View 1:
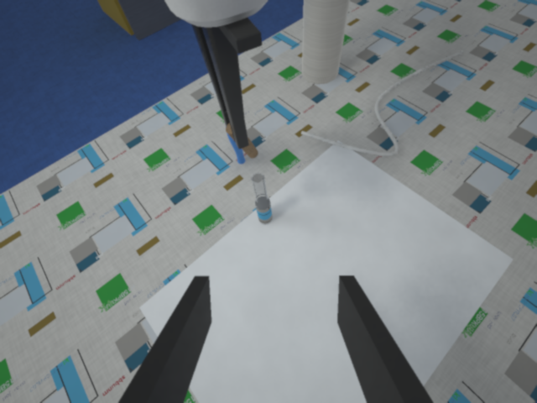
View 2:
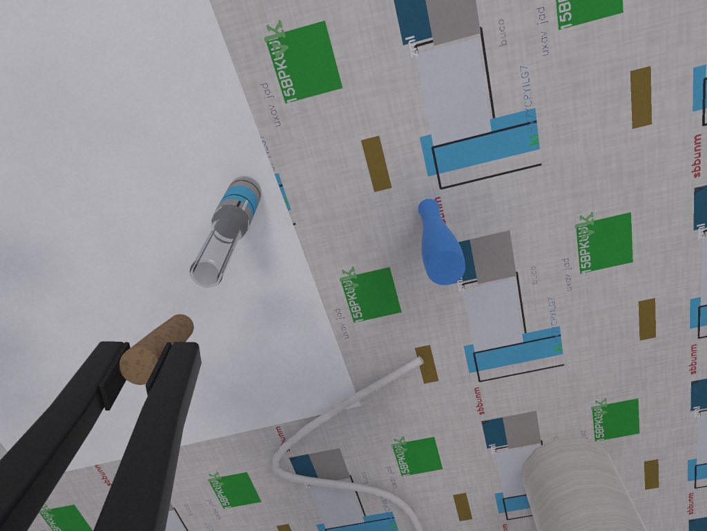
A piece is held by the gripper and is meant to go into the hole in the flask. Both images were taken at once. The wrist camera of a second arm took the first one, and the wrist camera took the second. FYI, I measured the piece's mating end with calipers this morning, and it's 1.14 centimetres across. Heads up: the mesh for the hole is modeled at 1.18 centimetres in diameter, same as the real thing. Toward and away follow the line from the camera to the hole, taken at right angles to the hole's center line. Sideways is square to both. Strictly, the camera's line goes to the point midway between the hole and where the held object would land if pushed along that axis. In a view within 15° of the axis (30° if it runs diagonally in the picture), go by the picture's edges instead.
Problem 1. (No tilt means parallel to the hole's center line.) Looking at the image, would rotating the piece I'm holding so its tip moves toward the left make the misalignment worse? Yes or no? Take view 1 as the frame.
No
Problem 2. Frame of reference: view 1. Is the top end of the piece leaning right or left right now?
Left
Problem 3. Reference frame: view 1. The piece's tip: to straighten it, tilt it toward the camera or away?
Toward, by 5°.
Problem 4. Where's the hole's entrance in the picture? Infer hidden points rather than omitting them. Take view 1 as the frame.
(257, 178)
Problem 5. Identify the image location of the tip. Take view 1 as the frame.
(253, 153)
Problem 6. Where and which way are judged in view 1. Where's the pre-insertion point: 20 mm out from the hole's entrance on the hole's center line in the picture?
(255, 167)
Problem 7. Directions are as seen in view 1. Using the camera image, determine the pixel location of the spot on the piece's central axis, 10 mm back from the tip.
(249, 148)
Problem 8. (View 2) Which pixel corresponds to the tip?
(180, 326)
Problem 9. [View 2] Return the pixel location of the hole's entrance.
(206, 273)
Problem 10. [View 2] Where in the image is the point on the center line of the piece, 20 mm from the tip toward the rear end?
(164, 342)
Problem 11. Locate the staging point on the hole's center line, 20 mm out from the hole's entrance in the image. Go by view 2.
(194, 297)
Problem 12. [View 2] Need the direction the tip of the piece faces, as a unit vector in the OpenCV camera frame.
[-0.01, -0.17, 0.99]
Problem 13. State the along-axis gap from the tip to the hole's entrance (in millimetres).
42
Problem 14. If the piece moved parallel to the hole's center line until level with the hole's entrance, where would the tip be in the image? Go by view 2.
(206, 274)
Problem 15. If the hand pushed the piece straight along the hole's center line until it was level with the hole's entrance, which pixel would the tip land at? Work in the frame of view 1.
(258, 177)
